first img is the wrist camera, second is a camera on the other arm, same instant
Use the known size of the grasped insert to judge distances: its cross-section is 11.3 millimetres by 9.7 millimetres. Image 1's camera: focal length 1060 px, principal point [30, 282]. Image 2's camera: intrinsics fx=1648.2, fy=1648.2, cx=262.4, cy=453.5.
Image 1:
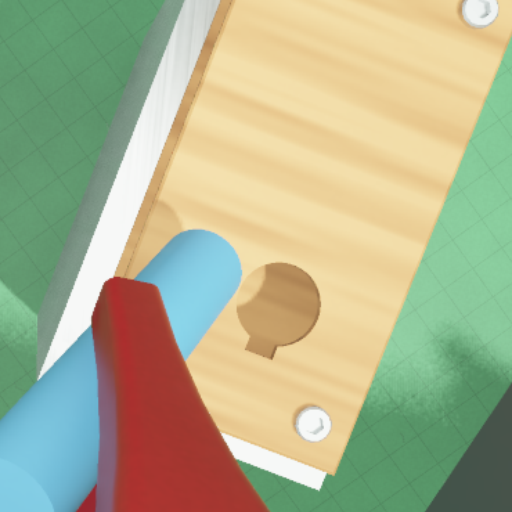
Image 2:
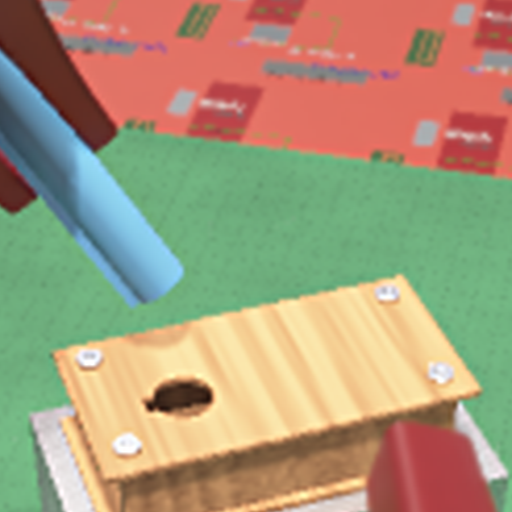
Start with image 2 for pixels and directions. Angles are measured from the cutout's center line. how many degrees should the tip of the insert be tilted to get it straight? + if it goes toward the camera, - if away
-10°
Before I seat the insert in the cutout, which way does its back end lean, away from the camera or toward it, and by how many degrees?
Away from the camera, by 10 degrees.
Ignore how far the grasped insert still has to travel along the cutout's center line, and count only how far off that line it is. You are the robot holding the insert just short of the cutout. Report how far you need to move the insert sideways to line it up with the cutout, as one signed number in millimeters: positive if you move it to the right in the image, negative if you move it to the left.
+3 mm
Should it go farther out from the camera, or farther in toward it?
Farther in toward the camera, 13 mm.
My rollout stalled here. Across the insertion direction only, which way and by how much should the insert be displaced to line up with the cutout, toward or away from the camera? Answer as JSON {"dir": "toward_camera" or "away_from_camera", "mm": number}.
{"dir": "toward_camera", "mm": 13}
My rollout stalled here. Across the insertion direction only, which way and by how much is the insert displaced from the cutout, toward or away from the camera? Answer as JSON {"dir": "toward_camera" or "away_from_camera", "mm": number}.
{"dir": "away_from_camera", "mm": 13}
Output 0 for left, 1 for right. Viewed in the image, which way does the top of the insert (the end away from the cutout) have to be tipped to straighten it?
1
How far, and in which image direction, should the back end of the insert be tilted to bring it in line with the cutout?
33° to the right
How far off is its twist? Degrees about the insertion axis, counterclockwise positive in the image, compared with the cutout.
-2
